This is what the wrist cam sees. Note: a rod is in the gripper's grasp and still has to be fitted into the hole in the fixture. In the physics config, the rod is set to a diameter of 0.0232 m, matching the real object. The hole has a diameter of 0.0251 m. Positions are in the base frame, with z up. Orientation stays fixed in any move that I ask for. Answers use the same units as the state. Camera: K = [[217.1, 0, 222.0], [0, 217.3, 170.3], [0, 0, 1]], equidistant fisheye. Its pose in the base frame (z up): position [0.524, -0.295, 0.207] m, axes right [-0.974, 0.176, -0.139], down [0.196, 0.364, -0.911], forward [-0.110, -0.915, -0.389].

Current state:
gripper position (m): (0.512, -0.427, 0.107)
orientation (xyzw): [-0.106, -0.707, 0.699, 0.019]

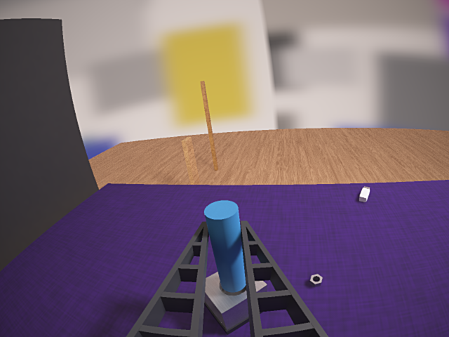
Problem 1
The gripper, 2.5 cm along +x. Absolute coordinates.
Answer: (0.537, -0.427, 0.107)
